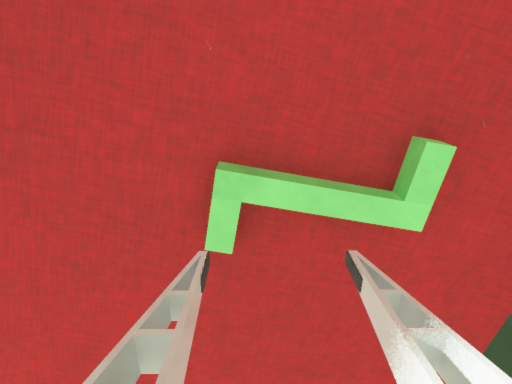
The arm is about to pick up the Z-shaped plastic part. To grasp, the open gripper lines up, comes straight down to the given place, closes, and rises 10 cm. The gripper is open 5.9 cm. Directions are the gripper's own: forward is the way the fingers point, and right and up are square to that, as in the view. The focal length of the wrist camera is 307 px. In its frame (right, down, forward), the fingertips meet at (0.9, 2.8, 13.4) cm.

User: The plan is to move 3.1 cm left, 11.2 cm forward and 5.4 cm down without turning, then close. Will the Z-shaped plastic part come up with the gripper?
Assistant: Yes

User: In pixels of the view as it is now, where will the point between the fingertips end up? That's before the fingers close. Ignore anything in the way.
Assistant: (230, 238)

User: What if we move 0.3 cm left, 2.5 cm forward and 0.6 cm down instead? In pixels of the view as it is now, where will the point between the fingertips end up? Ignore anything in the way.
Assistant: (267, 239)

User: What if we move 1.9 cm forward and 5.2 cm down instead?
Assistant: (273, 319)

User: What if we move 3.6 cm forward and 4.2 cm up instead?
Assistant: (274, 144)

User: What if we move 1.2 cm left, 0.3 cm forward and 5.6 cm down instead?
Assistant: (251, 347)

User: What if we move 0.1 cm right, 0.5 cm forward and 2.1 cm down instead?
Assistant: (279, 289)

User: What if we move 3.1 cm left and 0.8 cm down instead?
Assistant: (207, 273)
